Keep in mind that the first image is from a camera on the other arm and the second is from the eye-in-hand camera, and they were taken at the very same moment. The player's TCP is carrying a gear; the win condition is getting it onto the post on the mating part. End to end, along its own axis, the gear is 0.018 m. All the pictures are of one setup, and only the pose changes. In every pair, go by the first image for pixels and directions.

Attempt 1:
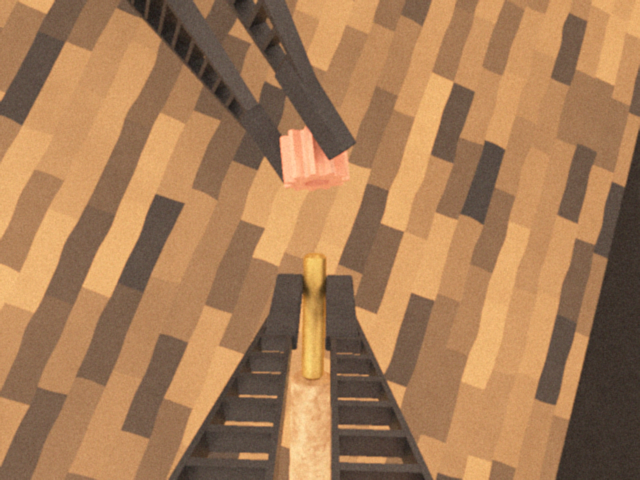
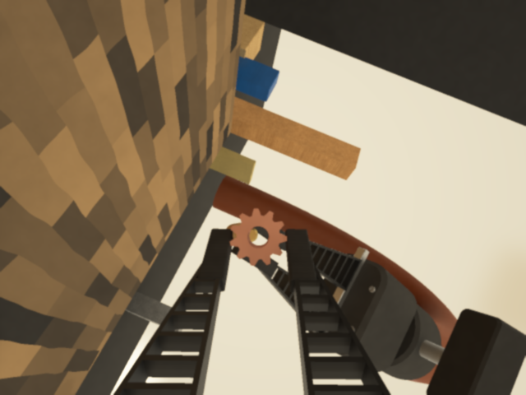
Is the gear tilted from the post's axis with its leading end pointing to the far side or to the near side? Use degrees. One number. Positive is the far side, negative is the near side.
-9
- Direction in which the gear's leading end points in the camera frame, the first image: [0.10, 0.99, -0.10]

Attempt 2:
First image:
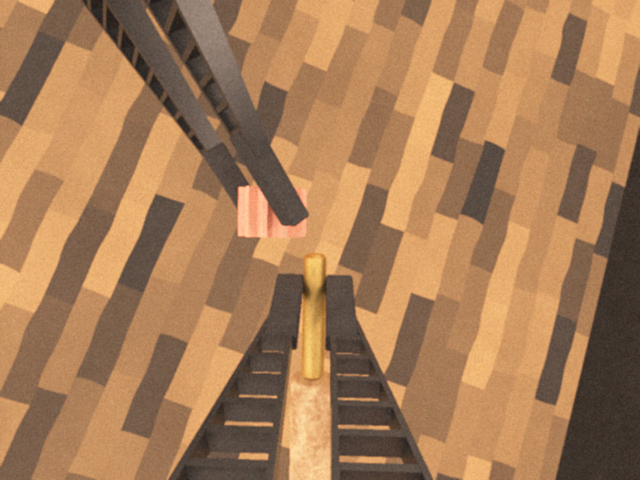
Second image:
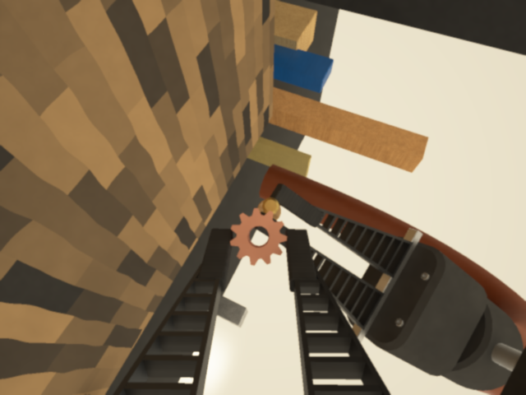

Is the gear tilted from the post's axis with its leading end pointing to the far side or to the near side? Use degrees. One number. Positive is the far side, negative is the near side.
0
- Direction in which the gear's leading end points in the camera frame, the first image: [-0.02, 1.00, 0.06]

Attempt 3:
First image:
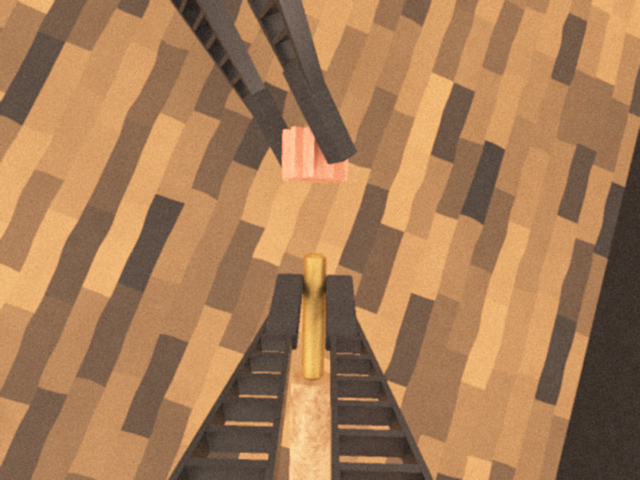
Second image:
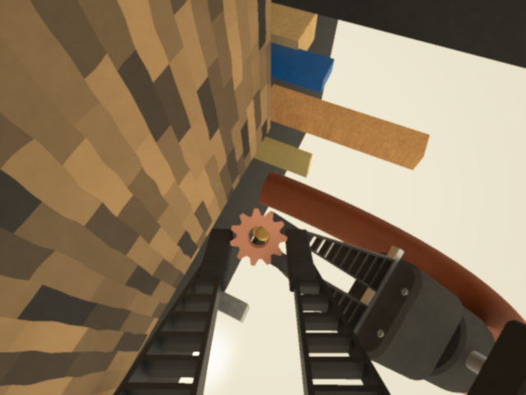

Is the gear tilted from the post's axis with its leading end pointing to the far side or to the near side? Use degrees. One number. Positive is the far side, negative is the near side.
1
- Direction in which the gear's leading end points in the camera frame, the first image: [-0.03, 1.00, 0.08]

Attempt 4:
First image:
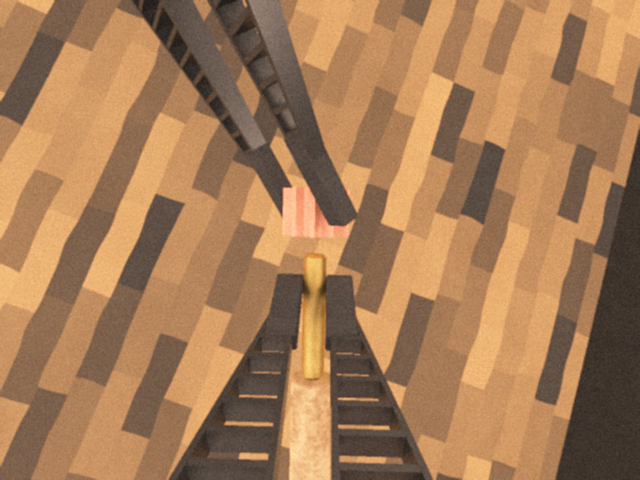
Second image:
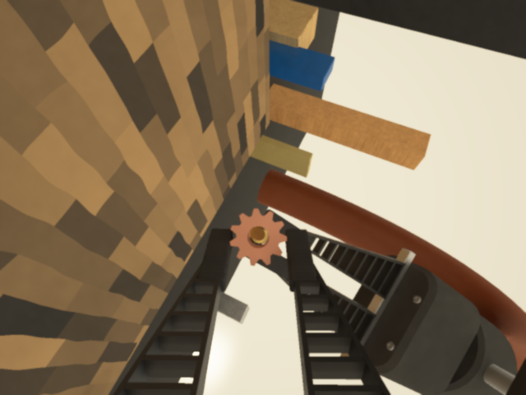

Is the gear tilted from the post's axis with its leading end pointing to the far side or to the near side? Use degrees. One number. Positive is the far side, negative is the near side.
0
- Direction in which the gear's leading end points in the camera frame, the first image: [-0.02, 1.00, 0.06]
